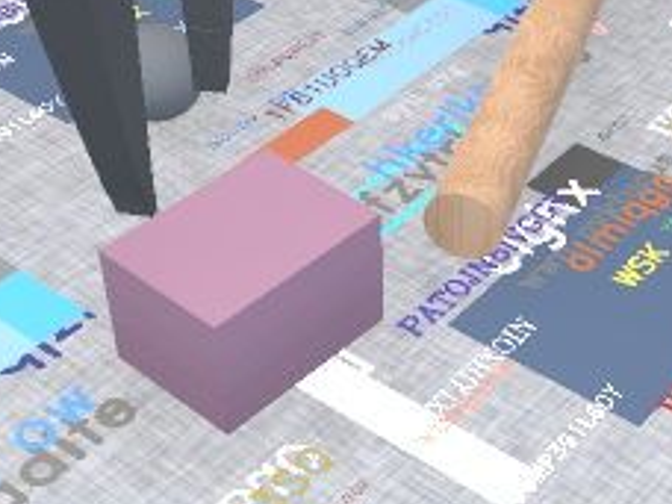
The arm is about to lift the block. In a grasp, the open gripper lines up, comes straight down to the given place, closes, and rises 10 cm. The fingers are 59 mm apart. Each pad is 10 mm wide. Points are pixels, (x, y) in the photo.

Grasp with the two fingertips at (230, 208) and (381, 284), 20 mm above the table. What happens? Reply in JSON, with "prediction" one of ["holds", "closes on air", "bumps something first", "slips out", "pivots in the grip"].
{"prediction": "holds"}
